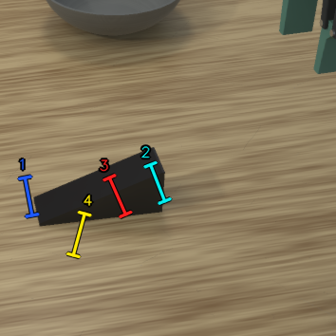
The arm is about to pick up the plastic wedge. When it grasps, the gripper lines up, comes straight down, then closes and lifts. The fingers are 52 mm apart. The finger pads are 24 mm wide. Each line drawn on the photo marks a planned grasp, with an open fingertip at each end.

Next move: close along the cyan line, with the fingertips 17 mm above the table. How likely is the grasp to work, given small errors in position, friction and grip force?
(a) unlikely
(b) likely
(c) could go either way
b
